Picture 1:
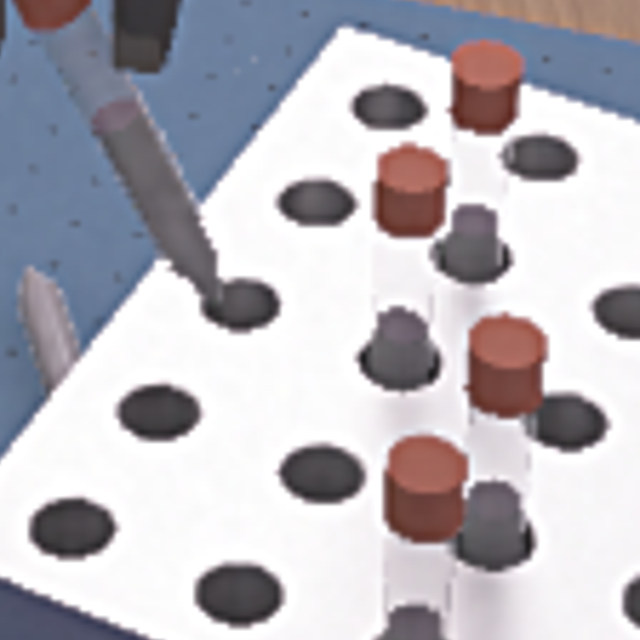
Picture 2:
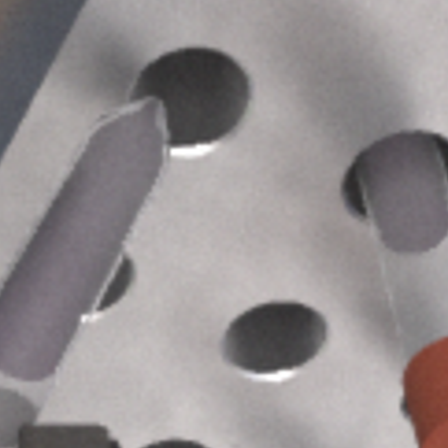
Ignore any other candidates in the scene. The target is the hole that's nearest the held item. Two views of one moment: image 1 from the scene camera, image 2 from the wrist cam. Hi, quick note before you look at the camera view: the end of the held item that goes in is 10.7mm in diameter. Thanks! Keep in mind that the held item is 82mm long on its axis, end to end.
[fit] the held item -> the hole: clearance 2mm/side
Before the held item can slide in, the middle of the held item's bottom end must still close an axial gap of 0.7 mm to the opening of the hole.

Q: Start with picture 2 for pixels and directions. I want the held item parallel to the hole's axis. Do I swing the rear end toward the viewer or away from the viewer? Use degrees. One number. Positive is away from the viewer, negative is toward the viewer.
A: +6
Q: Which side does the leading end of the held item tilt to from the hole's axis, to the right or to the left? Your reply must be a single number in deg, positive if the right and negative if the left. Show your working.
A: Leading end at (153, 105)
30 mm back along its center line: (68, 257)
If it were straight, that would be at (176, 273)
The difference has a component of 104.4 px to the left
At about 9.14 px/mm, that's 104.4 / 9.14 = 11.4 mm
Its rear end leans asin(11.4 / 30) = 22° that way, so its leading end points to the right
=> +22
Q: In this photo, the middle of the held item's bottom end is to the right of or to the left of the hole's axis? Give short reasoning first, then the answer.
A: Leading end at (153, 105), hole at (190, 102)
Gap along the axis ≈ 0.7 mm
Pushed straight in, it lands at (152, 102)
Its miss has a component of 36.7 px to the left
Scale that way ≈ 8.28 px/mm
Offset = 36.7 / 8.28 = 4.4 mm
=> left
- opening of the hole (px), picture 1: (240, 303)
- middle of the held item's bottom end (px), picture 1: (215, 298)
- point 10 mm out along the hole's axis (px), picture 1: (241, 262)
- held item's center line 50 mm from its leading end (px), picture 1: (105, 95)
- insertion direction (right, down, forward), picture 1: [0.01, 0.79, 0.61]
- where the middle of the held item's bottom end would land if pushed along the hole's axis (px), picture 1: (215, 301)
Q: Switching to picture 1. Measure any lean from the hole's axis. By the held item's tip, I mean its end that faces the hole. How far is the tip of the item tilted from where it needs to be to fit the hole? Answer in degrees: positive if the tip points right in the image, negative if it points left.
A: +23°
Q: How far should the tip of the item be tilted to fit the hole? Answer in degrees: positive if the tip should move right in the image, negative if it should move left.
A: -23°
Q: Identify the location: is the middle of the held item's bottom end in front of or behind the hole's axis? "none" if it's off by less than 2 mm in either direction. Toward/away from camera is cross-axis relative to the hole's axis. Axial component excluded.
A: none
